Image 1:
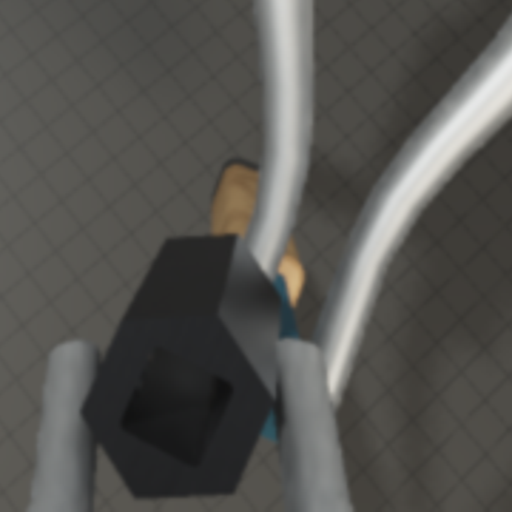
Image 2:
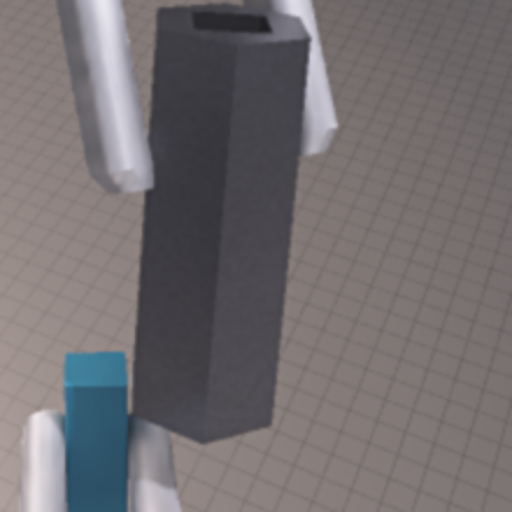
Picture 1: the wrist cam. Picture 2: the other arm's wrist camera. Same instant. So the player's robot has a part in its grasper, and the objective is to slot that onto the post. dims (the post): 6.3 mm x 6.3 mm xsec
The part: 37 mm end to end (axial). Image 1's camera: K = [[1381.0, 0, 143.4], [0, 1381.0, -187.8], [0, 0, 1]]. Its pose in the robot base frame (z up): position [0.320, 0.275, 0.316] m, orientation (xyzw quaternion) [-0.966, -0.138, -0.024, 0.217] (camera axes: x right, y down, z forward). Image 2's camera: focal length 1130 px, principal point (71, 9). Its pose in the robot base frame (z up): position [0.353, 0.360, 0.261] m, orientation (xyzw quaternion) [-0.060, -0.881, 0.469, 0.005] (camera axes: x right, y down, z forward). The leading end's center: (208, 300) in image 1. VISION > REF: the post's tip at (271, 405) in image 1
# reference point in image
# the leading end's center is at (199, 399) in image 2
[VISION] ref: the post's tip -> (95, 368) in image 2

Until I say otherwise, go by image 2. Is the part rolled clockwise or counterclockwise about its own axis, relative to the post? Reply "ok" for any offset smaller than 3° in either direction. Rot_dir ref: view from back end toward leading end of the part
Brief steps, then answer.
Across its leading end, its midline runs from (131, 394) to (267, 405)
Matched to the post, that would run from (131, 396) to (267, 402)
So it's rolled about 4° clockwise
=> clockwise
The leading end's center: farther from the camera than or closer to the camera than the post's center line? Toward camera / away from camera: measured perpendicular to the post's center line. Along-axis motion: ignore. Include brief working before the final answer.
Image 2: leading end at (199, 399), post at (95, 368)
Image 1: leading end at (208, 300), post at (271, 405)
Let g be the gap along the axis, d the offset away from image 2's camera, and s the offset to the right in image 2
s ≈ 10.2 mm
In image 2 it looks -2.8 mm out along the axis: 0.85 g + 0.52 d - 0.03 s = -2.8
In image 1 it looks -10.3 mm out along the axis: 0.29 g + 0.81 d - 0.5 s = -10.3
Solving: g = 1.3 mm, d = -6.9 mm
=> closer
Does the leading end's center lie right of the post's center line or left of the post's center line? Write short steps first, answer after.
Leading end at (199, 399), post at (95, 368)
Gap along the axis ≈ 1.2 mm
Pushed straight on, it lands at (199, 410)
Its miss has a component of 103.7 px right
Scale that way ≈ 10.2 px/mm
Offset = 103.7 / 10.2 = 10.2 mm
=> right
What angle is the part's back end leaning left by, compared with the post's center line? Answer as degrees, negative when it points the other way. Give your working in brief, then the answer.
Leading end at (199, 399)
30 mm back along its center line: (224, 98)
If it were straight, that would be at (204, 98)
The difference has a component of 20.8 px right
At about 11.38 px/mm, that's 20.8 / 11.38 = 1.8 mm
Its back end leans asin(1.8 / 30) = 3° that way, so its leading end points left
=> -3
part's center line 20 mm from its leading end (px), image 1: (193, 349)
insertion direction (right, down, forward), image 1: [0.05, 0.11, 0.99]
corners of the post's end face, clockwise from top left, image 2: (64, 352), (125, 351), (128, 386), (64, 386)
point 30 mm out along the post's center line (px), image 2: (92, 86)
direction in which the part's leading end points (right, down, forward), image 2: [-0.05, 0.97, 0.24]
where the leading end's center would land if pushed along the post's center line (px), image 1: (208, 297)
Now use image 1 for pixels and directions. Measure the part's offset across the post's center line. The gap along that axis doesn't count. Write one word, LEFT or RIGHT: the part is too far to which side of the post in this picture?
LEFT
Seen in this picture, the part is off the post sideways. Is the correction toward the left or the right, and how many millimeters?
Toward the right, 6.4 mm
